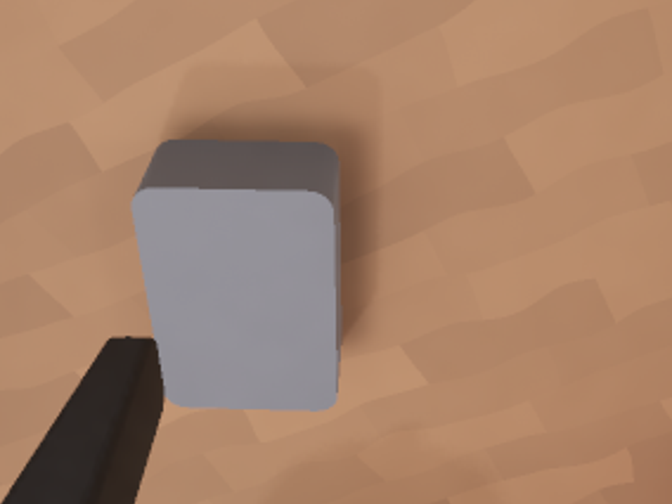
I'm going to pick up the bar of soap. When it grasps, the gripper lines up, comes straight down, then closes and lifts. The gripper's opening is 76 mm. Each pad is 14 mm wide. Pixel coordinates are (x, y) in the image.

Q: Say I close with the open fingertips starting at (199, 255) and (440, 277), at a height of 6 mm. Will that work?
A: No.
